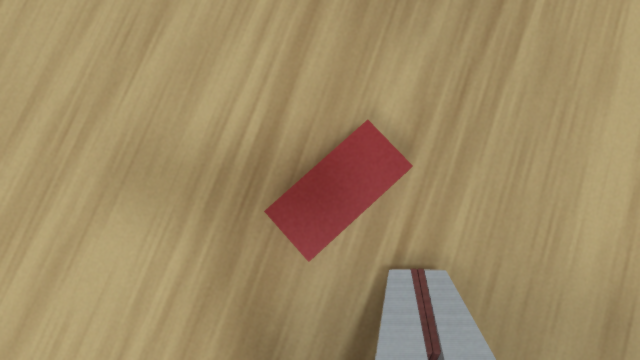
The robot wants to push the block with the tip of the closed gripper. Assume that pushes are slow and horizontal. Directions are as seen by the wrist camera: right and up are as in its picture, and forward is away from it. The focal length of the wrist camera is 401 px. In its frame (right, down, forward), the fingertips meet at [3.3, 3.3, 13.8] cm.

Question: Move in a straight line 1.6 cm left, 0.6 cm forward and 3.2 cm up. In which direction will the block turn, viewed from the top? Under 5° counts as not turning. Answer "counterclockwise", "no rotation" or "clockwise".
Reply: counterclockwise

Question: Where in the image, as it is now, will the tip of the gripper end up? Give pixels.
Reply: [365, 181]
